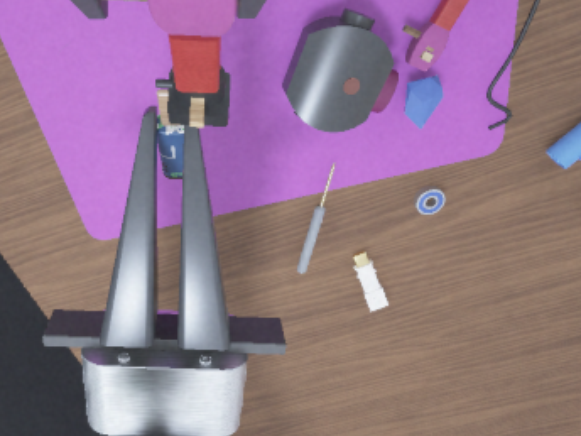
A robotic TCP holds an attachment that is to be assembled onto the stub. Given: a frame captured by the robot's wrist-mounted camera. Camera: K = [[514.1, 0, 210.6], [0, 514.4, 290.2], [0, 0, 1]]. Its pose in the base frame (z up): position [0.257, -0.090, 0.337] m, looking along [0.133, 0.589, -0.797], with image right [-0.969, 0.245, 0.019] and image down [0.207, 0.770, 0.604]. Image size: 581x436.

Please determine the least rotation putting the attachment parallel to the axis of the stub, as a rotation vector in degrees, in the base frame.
[-1, -1, -1]

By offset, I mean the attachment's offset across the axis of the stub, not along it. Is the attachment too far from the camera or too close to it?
Too close to the camera, by 4.1 mm.

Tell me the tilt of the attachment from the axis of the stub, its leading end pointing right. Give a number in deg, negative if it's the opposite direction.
2

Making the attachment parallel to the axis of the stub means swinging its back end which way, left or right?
right

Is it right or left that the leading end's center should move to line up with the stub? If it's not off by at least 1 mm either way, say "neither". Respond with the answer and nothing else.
left

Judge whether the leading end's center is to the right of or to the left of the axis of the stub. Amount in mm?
9.5 mm right

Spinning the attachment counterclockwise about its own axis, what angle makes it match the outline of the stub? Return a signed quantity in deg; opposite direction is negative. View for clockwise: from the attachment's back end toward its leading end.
1

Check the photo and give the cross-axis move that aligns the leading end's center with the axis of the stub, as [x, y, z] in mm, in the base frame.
[8.4, -5.5, -2.3]
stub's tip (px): [167, 92]
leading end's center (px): [199, 104]
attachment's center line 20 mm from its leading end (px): [198, 73]
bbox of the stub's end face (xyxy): [158, 90, 177, 94]
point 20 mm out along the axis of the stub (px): [164, 61]
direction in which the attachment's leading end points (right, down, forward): [0.00, 0.05, 1.00]
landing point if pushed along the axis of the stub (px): [199, 105]
